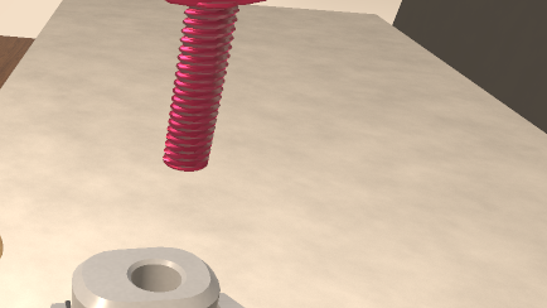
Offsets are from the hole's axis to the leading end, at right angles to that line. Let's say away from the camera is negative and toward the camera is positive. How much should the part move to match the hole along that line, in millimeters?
+15.3 mm

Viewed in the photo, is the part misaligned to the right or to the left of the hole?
Right

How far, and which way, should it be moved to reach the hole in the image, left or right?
2.6 mm left

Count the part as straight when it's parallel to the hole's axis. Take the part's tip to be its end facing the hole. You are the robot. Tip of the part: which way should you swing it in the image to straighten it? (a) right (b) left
a

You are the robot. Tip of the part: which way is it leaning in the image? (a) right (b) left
b
